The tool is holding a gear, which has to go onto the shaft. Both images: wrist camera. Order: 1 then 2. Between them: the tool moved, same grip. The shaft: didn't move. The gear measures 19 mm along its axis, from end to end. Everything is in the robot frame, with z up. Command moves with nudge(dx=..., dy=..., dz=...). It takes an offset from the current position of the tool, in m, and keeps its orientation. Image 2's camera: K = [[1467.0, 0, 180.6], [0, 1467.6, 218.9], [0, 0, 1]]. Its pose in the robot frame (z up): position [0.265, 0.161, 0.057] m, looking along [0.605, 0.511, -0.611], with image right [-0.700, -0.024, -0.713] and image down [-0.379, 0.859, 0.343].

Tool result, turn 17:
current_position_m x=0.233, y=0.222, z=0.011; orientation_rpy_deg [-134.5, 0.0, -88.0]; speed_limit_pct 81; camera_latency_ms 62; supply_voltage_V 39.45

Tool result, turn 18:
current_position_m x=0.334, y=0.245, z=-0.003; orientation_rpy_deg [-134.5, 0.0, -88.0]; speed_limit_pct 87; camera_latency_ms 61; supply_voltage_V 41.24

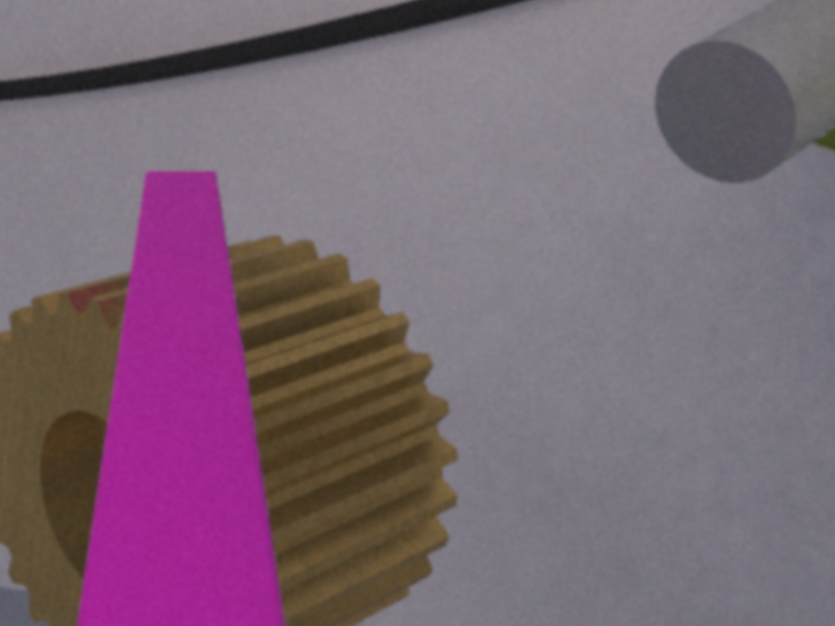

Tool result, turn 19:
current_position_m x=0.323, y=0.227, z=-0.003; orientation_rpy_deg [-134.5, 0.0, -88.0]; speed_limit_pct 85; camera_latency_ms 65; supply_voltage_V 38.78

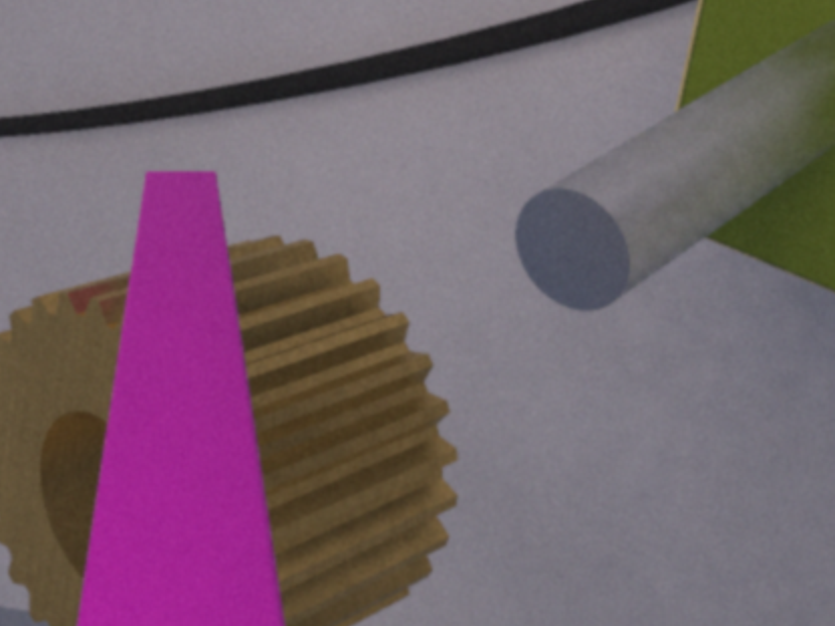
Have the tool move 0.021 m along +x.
nudge(dx=0.021, dy=0.000, dz=0.000)
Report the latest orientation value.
[-134.5, 0.0, -88.0]
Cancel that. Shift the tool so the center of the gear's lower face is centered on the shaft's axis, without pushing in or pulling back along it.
nudge(dx=0.000, dy=0.000, dz=0.000)
